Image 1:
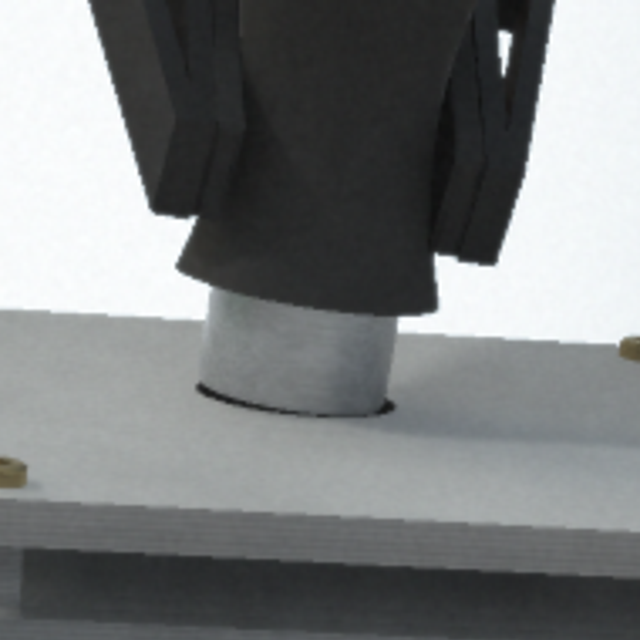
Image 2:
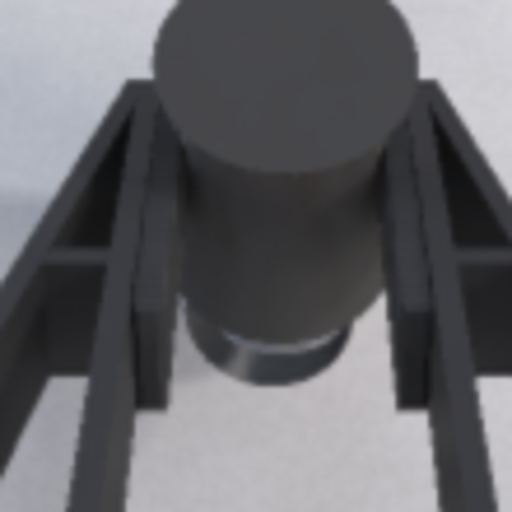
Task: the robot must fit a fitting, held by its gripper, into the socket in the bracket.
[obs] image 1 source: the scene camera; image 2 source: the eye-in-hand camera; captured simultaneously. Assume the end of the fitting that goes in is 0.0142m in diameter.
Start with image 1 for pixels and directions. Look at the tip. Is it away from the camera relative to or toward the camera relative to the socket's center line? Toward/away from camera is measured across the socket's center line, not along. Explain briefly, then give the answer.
Image 1: tip at (289, 394), socket at (295, 396)
Image 2: tip at (279, 288), socket at (269, 311)
Let g be the gap along the axis, d the offset away from image 1's camera, and s the offset to the right in image 1
s ≈ -0.5 mm
In image 1 it looks 0.1 mm out along the axis: 0.98 g + 0.18 d = 0.1
In image 2 it looks 2.2 mm out along the axis: 0.48 g - 0.88 d + 0.03 s = 2.2
Solving: g = 0.5 mm, d = -2.2 mm
Answer: Toward
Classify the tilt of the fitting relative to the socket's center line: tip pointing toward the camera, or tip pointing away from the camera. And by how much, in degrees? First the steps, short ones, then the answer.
If it were straight, the fitting would be seen about 80° from end-on
It's seen about 80° from end-on
Its tail end leans 80 - 80 = 0°
Answer: 0 deg
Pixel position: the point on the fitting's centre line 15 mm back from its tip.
(322, 194)
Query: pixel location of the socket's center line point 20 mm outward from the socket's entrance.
(322, 128)
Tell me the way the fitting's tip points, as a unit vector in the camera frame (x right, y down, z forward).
[-0.16, 0.94, 0.30]
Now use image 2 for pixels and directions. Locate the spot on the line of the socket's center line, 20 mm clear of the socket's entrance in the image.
(287, 193)
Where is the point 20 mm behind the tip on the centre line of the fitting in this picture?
(282, 167)
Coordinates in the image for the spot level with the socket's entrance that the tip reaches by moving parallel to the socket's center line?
(278, 291)
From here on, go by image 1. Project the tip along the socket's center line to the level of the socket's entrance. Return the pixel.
(289, 401)
